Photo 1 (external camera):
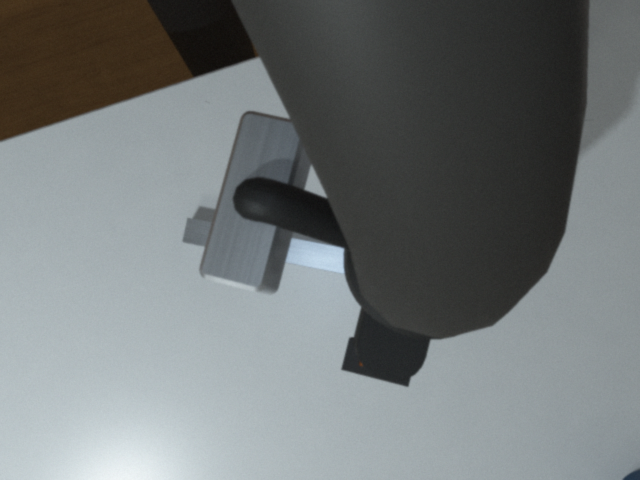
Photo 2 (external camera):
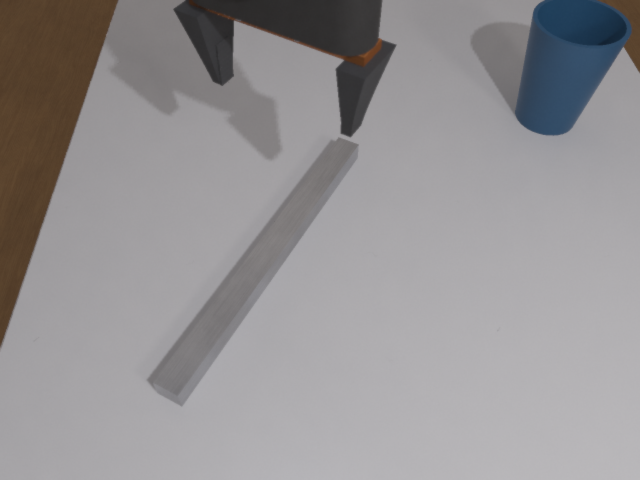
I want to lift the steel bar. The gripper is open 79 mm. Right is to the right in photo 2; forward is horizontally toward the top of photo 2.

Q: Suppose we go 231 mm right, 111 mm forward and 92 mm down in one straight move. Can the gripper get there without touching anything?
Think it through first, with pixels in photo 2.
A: Path of the gripper's tip: (284, 103) to (579, 111)
Height above the table: 122 mm to 30 mm
After 240 mm, the body of the gripper hits the cup at (563, 42).
Answer: No
